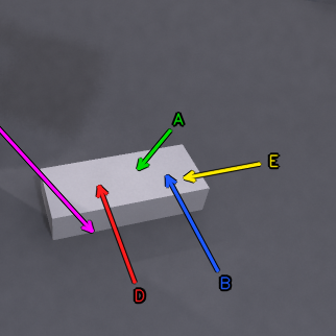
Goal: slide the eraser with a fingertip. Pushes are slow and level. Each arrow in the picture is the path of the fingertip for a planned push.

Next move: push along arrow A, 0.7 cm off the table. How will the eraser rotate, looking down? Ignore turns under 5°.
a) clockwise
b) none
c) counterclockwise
a
